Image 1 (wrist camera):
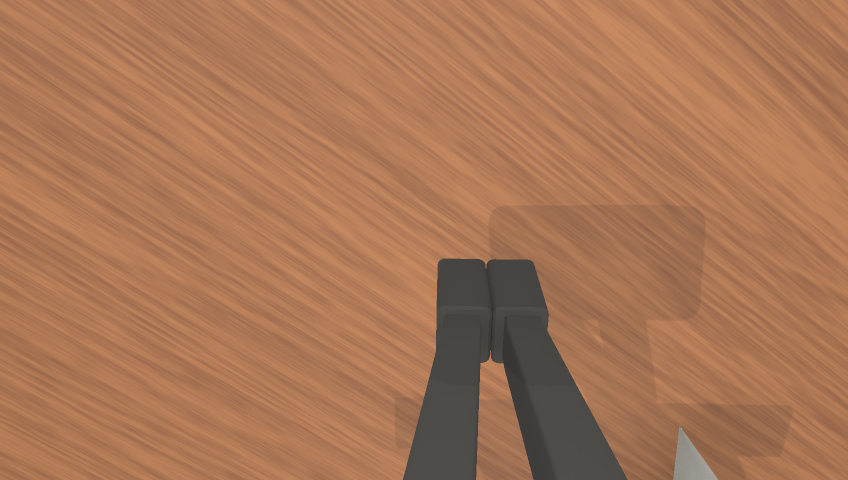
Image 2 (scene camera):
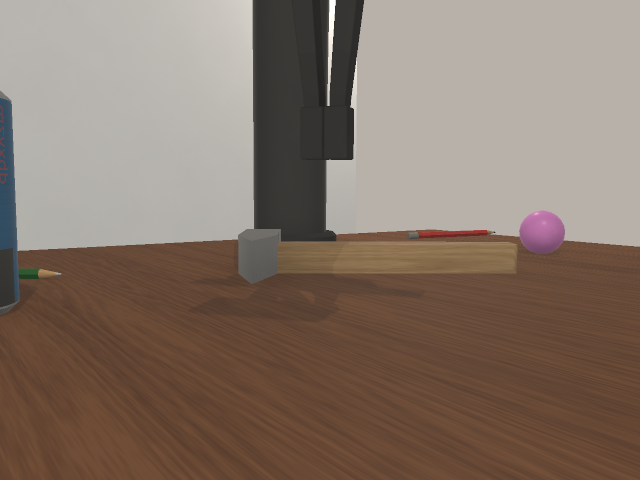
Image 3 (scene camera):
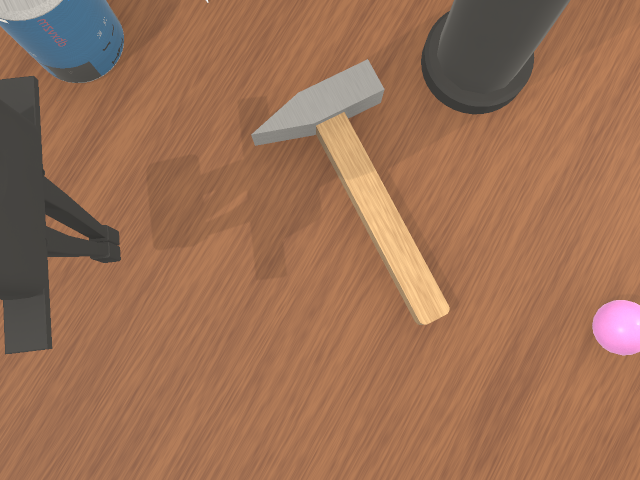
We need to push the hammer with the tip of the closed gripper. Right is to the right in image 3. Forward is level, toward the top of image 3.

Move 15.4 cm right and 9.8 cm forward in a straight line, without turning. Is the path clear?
Yes
